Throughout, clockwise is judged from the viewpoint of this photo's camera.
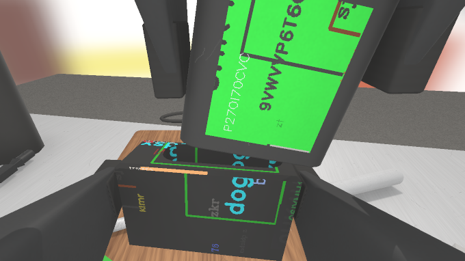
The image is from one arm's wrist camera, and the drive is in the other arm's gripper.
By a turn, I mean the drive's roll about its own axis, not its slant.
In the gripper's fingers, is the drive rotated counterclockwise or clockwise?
Counterclockwise
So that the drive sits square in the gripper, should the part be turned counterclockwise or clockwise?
Clockwise
